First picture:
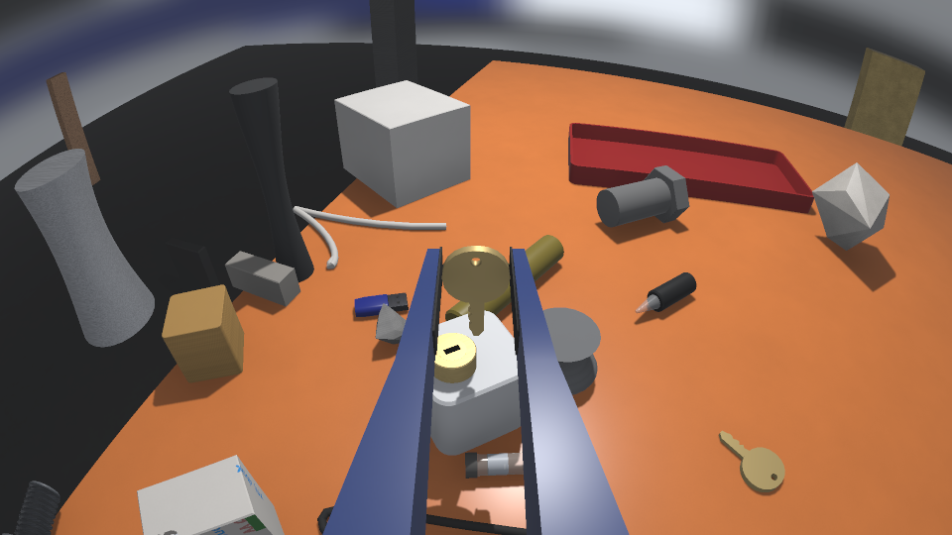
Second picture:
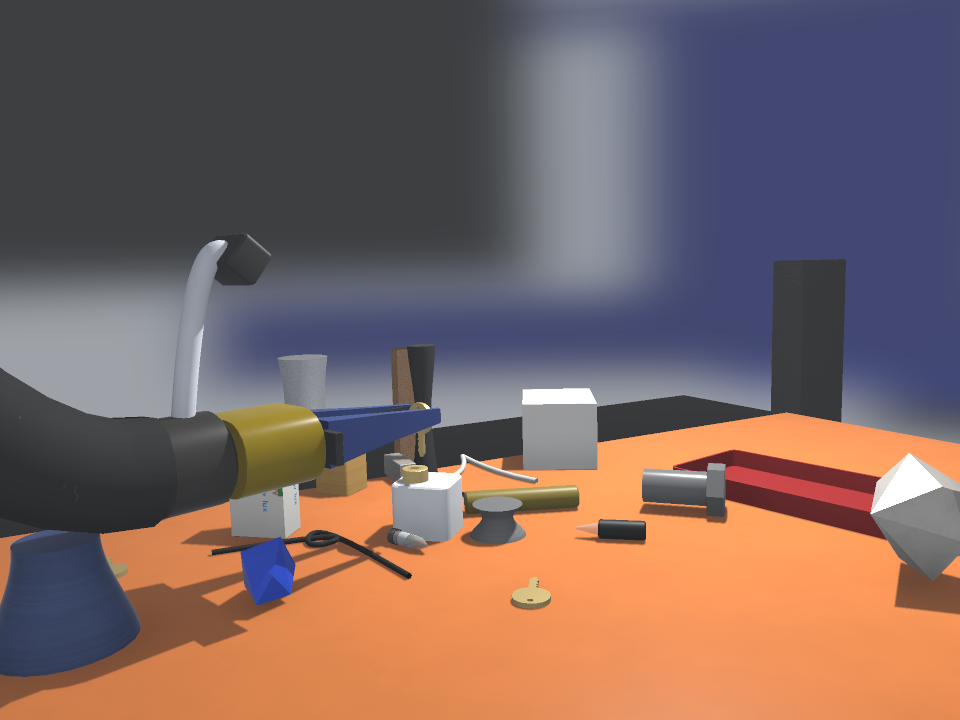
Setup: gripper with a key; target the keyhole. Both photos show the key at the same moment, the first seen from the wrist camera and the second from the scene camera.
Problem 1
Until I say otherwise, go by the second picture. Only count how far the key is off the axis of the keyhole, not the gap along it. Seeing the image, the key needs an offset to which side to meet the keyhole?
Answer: The left
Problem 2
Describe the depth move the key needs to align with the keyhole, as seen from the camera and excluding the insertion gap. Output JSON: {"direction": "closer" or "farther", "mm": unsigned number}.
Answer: {"direction": "farther", "mm": 8.6}
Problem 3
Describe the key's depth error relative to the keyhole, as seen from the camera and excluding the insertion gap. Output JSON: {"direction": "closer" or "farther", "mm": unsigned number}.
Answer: {"direction": "closer", "mm": 8.6}
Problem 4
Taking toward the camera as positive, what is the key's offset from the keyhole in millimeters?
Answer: 8.6 mm
